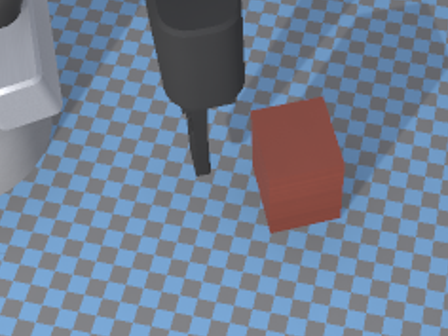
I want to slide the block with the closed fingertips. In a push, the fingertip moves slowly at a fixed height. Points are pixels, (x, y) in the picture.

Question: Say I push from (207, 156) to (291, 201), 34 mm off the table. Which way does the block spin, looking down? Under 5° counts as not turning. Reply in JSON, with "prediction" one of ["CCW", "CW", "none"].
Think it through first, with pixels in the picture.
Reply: In the picture, it goes mostly right.
The center of mass is at (296, 165). Projected to the push's height, it's at (296, 153).
The push's line passes below the center of mass.
Pushing right, below the center of mass, turns it counterclockwise.
Answer: {"prediction": "CCW"}
